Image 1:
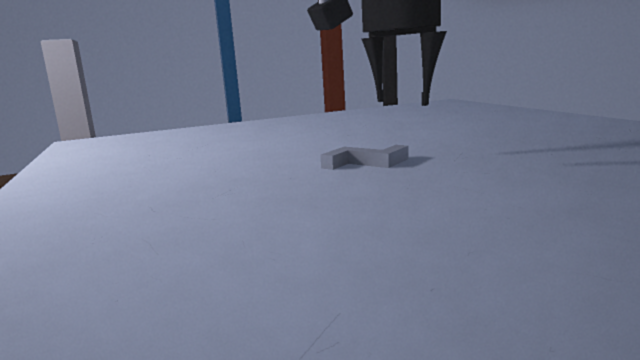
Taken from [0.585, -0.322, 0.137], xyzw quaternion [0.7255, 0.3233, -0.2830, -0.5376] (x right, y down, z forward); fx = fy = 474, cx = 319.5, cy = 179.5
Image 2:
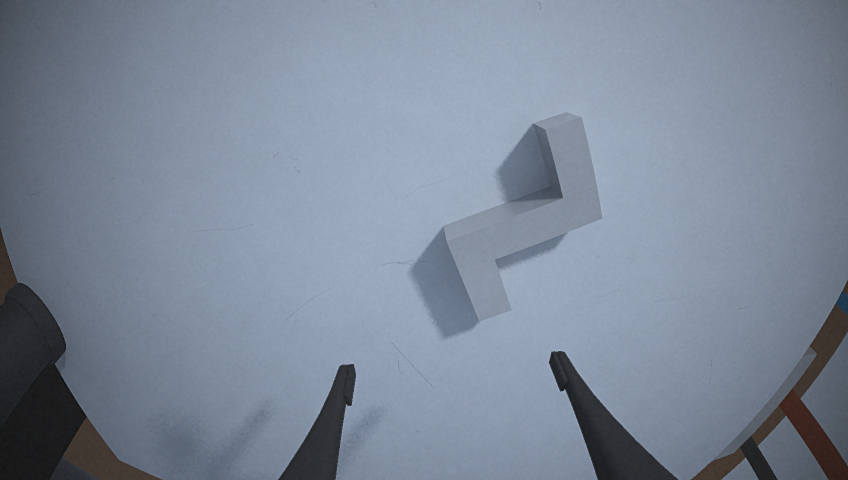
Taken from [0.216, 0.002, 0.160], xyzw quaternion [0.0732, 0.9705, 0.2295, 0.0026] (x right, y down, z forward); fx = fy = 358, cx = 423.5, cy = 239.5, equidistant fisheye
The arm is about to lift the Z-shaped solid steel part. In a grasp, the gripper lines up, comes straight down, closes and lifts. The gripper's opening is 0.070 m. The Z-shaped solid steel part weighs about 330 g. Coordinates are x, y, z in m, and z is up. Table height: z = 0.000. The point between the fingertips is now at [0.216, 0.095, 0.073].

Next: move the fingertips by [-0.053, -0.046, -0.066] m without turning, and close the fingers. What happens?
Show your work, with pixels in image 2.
Open fingertips: [468, 167] and [607, 168]
Their height above the table: 0.007 m
Way in: clear.
The fingers overlap it by 0.010 m from their tips.
Width at the pads: 0.021 m
Once gripped, the pads press on it about 25° from head-on.
Weight: about 330 g
Center of mass: [523, 221], 0.033 m horizontally from the middle of where it's gripped
That's more twist than the pads can resist.
Answer: It swings in the fingers, since they grip too far from its center of mass.

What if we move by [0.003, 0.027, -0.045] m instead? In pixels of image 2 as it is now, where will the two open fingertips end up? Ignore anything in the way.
[374, 339] and [514, 331]

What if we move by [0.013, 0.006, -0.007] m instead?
[328, 368] and [510, 361]

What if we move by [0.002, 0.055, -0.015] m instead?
[385, 420] and [527, 410]

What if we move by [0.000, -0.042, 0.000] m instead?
[319, 270] and [557, 259]

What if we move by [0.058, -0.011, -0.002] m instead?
[211, 350] and [386, 356]

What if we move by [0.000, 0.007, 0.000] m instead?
[360, 381] and [548, 369]

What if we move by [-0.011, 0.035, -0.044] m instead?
[405, 349] and [540, 339]

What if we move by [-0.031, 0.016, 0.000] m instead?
[446, 389] and [614, 368]
